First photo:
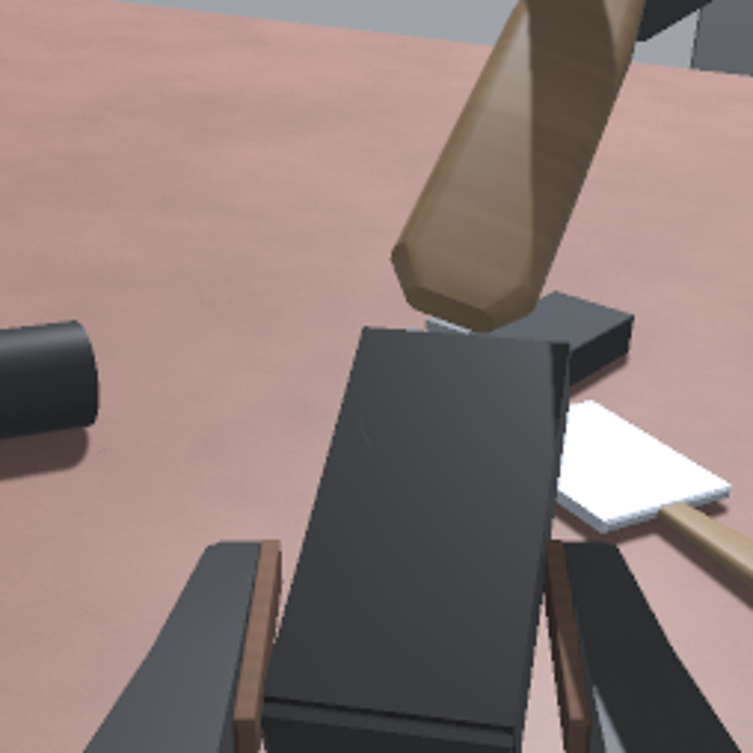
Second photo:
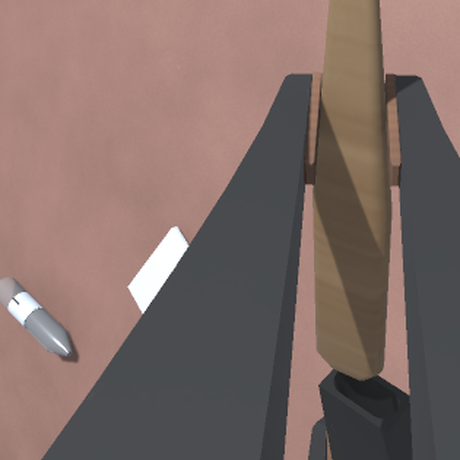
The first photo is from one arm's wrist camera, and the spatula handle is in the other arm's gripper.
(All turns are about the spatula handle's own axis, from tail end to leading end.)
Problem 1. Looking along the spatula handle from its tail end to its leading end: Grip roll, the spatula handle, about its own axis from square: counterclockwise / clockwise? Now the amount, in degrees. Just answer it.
24.5° clockwise
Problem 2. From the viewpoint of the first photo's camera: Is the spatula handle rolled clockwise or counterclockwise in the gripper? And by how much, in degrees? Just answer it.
24.5° counterclockwise
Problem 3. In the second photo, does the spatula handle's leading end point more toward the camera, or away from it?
away
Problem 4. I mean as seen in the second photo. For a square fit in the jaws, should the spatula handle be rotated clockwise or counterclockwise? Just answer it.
counterclockwise
